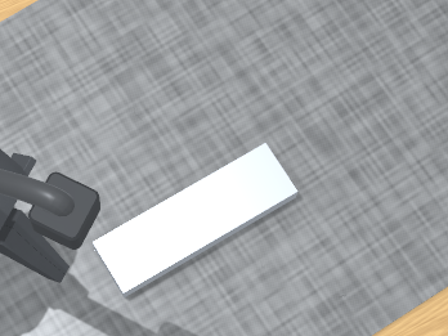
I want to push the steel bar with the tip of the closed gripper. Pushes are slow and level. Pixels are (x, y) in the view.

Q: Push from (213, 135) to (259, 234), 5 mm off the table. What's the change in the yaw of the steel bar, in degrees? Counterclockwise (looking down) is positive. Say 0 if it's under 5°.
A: -40

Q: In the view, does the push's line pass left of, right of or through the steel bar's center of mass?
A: Right of it

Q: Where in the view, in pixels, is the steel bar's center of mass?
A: (195, 219)
